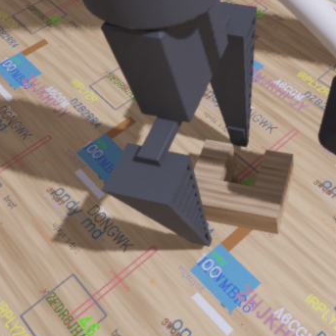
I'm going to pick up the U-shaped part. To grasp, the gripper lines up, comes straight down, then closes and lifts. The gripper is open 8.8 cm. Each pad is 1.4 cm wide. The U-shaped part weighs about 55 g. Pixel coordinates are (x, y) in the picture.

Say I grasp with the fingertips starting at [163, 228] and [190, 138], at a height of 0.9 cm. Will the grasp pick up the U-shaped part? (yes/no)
no
